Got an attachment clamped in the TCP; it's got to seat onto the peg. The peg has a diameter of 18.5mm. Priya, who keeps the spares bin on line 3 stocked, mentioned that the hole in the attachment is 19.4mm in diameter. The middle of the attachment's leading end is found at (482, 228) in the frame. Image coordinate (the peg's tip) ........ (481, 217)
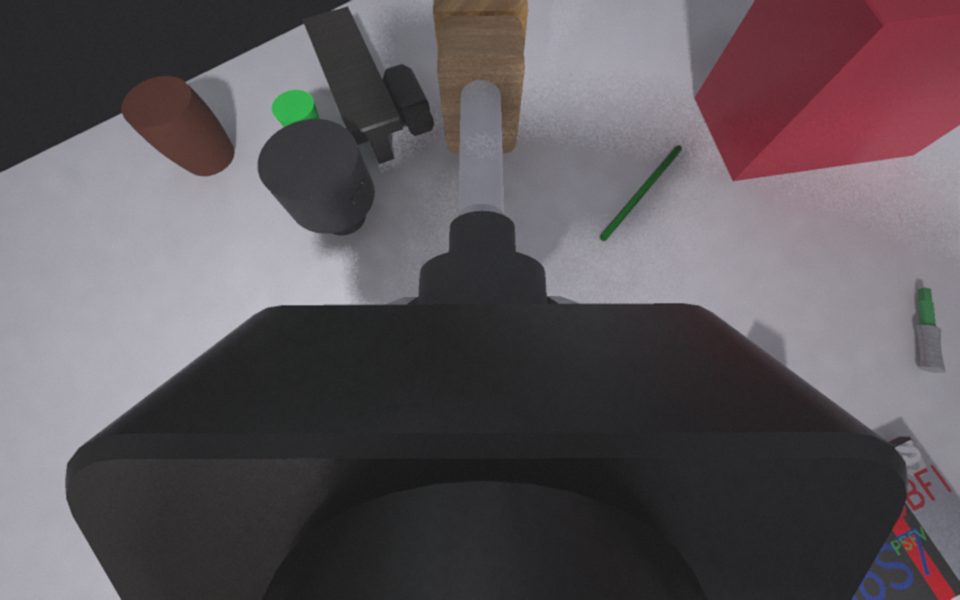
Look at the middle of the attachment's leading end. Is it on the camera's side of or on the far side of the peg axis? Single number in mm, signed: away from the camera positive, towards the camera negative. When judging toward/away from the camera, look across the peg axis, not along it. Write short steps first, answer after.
Leading end at (482, 228), peg at (481, 217)
Gap along the axis ≈ 11.0 mm
Pushed straight on, it lands at (482, 203)
Its miss has a component of 13.8 px towards the camera
Scale that way ≈ 1.43 px/mm
Offset = 13.8 / 1.43 = 9.7 mm
Answer: -9.7
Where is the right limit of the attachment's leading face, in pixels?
(514, 228)
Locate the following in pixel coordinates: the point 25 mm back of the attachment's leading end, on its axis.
(482, 291)
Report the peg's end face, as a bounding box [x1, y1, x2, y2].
[458, 204, 503, 228]
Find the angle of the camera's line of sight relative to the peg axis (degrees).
58°
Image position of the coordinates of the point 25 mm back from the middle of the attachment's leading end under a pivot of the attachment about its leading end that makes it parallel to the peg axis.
(482, 291)
